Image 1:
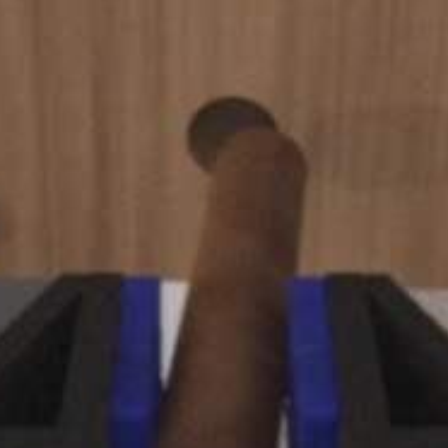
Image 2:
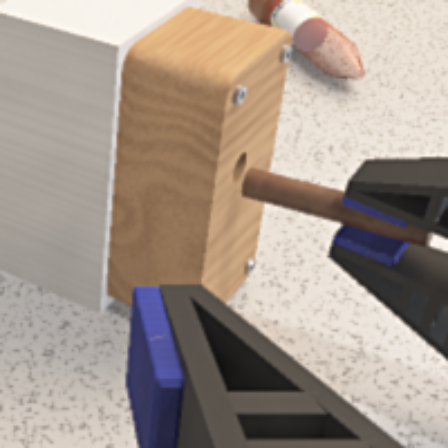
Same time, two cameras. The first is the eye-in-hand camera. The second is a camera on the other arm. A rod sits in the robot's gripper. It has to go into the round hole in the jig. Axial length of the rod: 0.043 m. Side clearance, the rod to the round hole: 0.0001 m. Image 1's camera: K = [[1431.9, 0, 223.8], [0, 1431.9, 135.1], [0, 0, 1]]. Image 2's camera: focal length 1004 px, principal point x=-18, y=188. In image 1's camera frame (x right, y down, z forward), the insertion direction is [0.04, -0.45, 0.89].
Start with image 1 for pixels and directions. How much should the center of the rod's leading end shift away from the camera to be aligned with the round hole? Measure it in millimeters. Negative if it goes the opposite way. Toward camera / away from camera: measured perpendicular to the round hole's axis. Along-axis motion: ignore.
-1

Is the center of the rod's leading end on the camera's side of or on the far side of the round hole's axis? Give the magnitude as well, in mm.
Far side, 1 mm
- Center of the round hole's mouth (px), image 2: x=239, y=167

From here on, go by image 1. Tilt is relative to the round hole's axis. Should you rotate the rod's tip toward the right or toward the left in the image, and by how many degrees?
Toward the left, 4°

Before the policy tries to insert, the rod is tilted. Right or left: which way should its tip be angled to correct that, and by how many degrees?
Left, 4 degrees
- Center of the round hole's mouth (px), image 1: x=232, y=138
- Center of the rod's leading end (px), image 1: x=262, y=169
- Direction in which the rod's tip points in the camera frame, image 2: [-0.81, -0.26, 0.53]

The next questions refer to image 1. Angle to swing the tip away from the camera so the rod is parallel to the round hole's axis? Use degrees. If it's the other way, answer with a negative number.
-1
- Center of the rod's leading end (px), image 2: x=247, y=182
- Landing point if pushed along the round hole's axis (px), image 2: x=236, y=178
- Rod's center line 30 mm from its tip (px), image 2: x=372, y=215
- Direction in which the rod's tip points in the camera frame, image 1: [0.10, -0.43, 0.90]
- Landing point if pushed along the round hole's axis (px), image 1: x=262, y=152
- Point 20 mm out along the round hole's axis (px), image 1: x=223, y=265
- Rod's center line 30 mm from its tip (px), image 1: x=226, y=382
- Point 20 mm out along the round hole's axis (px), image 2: x=318, y=193
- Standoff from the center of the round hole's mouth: 3 mm

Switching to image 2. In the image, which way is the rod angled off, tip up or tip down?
Tip down

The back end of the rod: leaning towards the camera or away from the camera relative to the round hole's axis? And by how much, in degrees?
Towards, 1 deg
